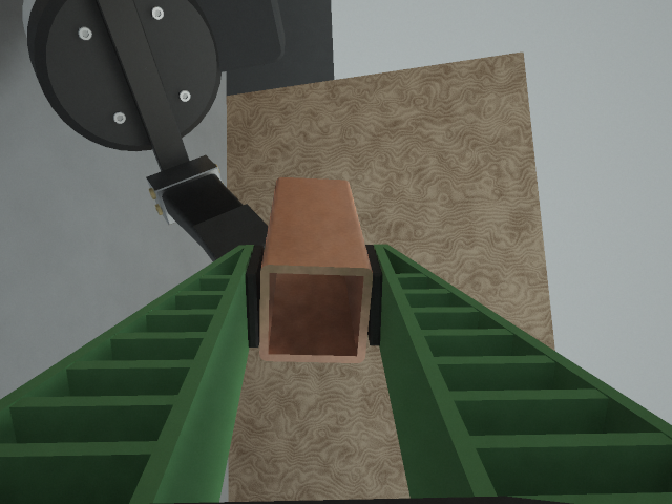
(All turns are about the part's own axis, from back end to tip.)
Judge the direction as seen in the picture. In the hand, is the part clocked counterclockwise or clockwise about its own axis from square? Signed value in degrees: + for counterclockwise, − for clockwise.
-2.9
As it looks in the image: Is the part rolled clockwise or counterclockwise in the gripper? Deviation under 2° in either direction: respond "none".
clockwise
